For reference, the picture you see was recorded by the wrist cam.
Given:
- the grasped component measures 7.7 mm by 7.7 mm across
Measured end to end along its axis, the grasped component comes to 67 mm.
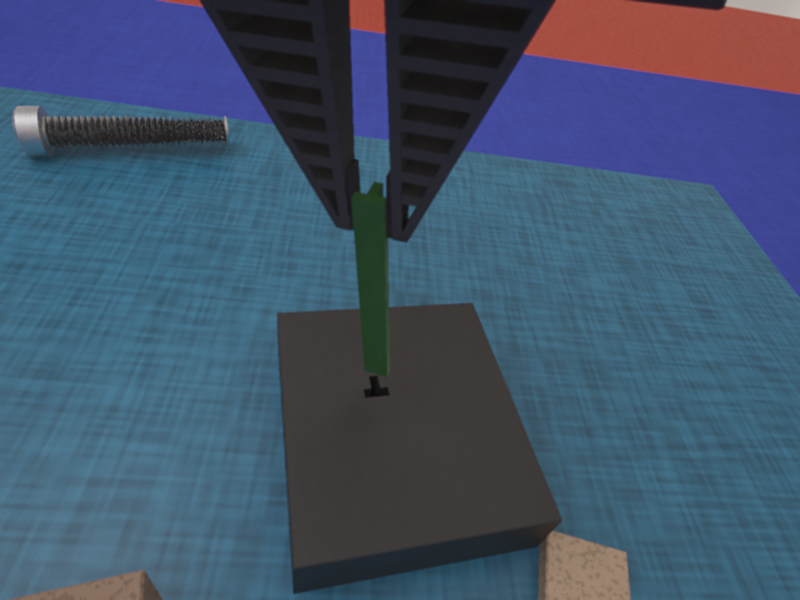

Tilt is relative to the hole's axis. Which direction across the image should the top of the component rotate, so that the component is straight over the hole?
Right
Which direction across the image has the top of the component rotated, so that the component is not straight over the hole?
Left
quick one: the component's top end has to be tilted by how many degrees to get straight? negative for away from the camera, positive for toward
-2.7°
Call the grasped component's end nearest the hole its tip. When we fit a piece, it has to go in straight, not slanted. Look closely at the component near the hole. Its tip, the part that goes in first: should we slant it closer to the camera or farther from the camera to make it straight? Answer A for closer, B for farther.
A
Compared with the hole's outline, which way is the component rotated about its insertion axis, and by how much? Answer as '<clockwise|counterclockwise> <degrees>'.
clockwise 29.2
